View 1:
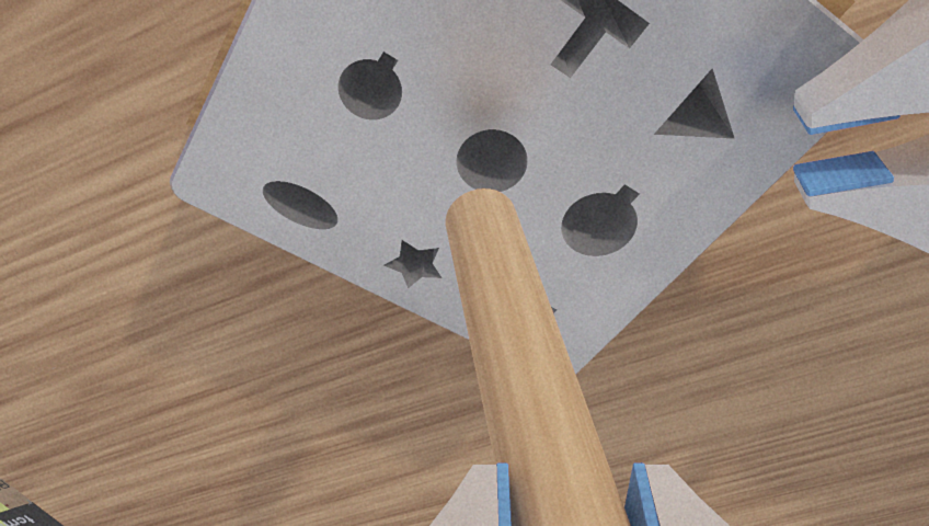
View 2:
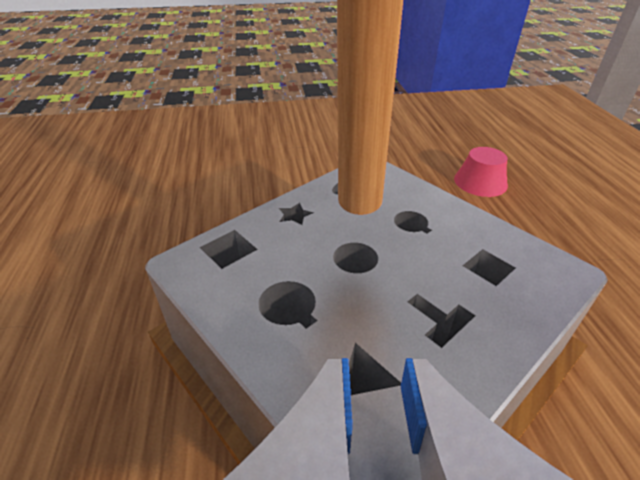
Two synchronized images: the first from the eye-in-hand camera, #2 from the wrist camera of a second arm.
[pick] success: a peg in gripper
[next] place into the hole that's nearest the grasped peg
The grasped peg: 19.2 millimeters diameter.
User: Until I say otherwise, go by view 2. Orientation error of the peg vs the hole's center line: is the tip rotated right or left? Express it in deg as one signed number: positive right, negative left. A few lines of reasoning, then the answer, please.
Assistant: Tip at (360, 202)
50 mm back along its center line: (365, 98)
If it were straight, that would be at (368, 89)
The difference has a component of 3.1 px left
At about 2.83 px/mm, that's 3.1 / 2.83 = 1.1 mm
Its back end leans asin(1.1 / 50) = 1° that way, so its tip points right
Answer: 1
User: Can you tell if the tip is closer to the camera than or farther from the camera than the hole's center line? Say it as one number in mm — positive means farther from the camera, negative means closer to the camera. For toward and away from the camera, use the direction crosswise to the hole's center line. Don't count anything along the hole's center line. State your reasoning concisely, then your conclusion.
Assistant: View 2: tip at (360, 202), hole at (355, 257)
View 1: tip at (479, 215), hole at (491, 162)
Let g be the gap along the axis, d the offset away from view 2's camera, and s the offset to the right in view 2
s ≈ 0.0 mm
In view 2 it looks 24.1 mm out along the axis: 0.73 g + 0.68 d = 24.1
In view 1 it looks -3.9 mm across the axis (right is positive): -1.0 d - 0.09 s = -3.9
Solving: g = 29.4 mm, d = 3.9 mm
Answer: 3.9
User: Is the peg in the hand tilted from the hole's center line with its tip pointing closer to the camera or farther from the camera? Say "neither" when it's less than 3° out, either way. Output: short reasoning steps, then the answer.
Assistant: If it were straight, the peg would be seen about 55° from end-on
It's seen about 46° from end-on
Its back end leans 55 - 46 = 9° closer to the camera, so its tip points farther from the camera
Answer: farther
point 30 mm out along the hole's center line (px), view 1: (494, 215)
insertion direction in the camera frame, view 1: [0.00, -0.59, 0.81]
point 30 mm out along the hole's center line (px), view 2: (359, 206)
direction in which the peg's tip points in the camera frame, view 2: [0.04, 0.66, 0.75]
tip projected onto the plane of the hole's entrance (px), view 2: (356, 251)
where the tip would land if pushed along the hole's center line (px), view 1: (479, 163)
